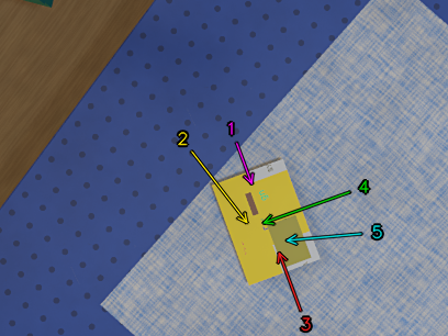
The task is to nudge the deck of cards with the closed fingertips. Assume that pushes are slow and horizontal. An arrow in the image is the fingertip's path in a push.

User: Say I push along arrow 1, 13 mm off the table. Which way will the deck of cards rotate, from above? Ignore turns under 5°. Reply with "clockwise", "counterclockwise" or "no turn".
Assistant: no turn
